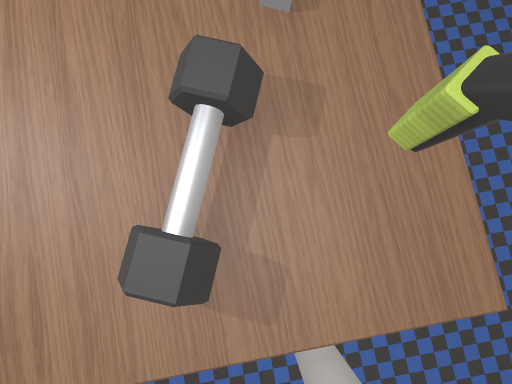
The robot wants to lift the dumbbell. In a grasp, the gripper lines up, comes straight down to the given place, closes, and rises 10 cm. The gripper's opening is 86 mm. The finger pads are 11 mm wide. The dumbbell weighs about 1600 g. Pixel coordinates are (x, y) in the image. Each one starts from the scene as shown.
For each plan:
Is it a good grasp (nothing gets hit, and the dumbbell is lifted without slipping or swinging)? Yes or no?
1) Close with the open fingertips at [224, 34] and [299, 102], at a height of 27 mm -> No
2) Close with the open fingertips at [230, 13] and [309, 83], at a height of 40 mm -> No
